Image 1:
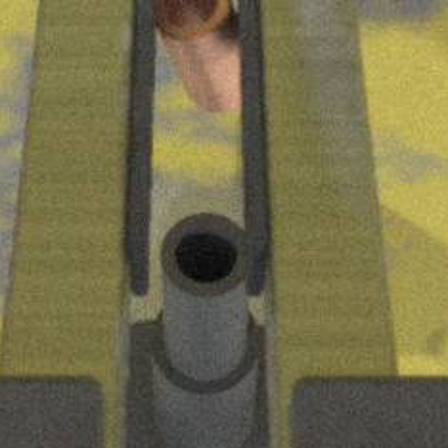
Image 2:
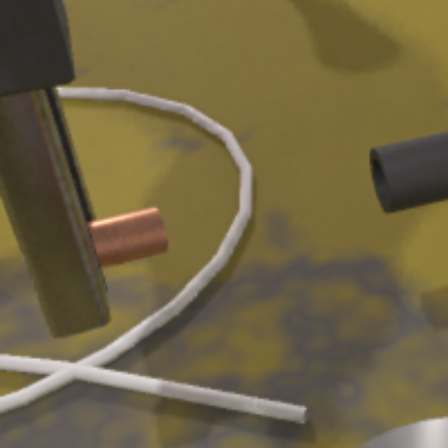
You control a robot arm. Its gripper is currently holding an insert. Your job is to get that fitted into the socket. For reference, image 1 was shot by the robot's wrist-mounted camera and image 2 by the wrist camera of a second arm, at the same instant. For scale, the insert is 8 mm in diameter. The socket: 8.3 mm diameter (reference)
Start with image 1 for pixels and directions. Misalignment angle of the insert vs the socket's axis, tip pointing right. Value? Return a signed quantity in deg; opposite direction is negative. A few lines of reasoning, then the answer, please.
Tip at (221, 79)
10 mm back along its center line: (202, 33)
If it were straight, that would be at (222, 23)
The difference has a component of 19.9 px left
At about 9.75 px/mm, that's 19.9 / 9.75 = 2.0 mm
Its back end leans asin(2.0 / 10) = 12° that way, so its tip points right
=> +12

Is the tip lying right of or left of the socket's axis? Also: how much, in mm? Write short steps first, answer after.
Tip at (221, 79), socket at (206, 253)
Gap along the axis ≈ 38.5 mm
Pushed straight in, it lands at (217, 249)
Its miss has a component of 11.0 px right
Scale that way ≈ 7.62 px/mm
Offset = 11.0 / 7.62 = 1.4 mm
=> right, 1.4 mm

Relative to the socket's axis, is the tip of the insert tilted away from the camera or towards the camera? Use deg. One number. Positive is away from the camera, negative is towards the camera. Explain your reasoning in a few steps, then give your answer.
Tip at (221, 79)
10 mm back along its center line: (202, 33)
If it were straight, that would be at (222, 23)
The difference has a component of 9.3 px towards the camera
At about 7.79 px/mm, that's 9.3 / 7.79 = 1.2 mm
Its back end leans asin(1.2 / 10) = 7° that way, so its tip points away from the camera
=> +7
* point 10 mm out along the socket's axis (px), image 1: (206, 215)
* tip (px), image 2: (159, 229)
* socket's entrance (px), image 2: (379, 181)
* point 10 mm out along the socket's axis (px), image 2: (325, 193)
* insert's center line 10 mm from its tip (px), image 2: (99, 244)
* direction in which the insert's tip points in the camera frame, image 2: [0.85, -0.24, 0.48]
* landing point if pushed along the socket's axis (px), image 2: (377, 179)
